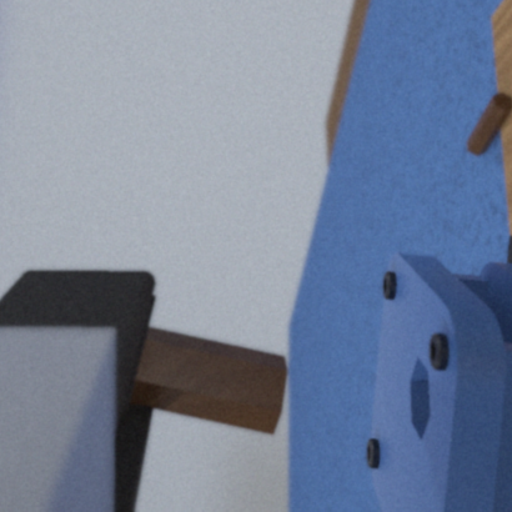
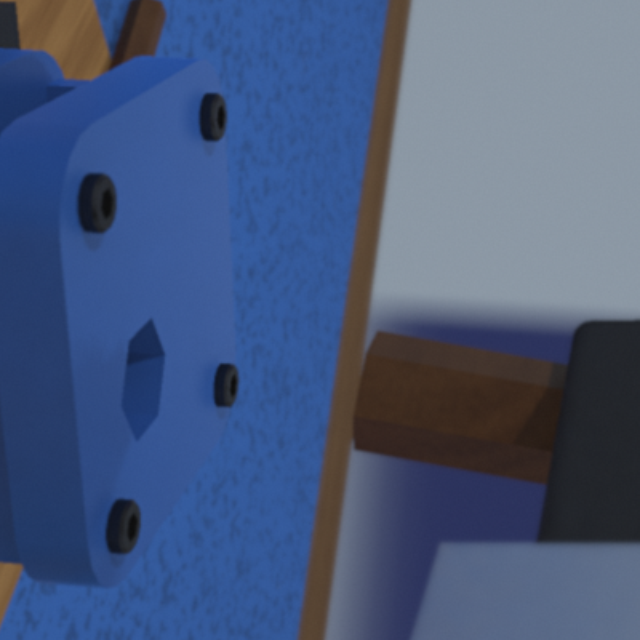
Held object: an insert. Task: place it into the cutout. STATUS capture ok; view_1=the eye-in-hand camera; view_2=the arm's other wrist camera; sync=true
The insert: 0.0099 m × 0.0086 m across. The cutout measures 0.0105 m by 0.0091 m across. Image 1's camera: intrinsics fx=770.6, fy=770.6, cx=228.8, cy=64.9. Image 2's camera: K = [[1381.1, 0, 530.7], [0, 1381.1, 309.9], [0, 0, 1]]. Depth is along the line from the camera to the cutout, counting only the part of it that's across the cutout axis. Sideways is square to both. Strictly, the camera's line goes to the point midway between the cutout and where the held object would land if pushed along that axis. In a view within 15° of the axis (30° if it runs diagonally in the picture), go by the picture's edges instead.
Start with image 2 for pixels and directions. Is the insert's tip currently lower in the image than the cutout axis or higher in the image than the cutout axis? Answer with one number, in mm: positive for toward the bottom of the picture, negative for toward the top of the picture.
-0.4

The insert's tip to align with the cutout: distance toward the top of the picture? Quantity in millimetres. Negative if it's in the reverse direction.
-0.4

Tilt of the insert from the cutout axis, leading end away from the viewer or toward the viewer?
Toward

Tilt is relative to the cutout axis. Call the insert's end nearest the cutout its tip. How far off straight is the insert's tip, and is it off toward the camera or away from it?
3°, toward the camera
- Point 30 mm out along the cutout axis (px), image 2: [503, 404]
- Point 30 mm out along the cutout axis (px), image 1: [196, 377]
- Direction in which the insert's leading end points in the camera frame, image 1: [0.98, 0.22, 0.01]
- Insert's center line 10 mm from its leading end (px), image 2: [486, 411]
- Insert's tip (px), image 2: [365, 389]
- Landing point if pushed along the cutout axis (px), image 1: [420, 407]
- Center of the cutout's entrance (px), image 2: [144, 379]
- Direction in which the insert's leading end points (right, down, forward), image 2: [-0.98, -0.18, 0.02]
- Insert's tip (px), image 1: [279, 394]

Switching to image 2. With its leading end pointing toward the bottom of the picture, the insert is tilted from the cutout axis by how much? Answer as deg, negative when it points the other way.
-6

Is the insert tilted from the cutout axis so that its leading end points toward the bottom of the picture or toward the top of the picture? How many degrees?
Up, 6 deg
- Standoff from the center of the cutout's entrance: 18.8 mm
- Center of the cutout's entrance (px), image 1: [419, 397]
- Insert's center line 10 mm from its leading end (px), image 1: [205, 378]

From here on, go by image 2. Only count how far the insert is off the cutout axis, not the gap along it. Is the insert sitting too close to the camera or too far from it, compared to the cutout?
Too close
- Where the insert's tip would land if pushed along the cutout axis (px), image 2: [139, 373]

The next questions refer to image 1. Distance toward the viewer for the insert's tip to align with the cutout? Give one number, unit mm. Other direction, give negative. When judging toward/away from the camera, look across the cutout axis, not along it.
-0.5
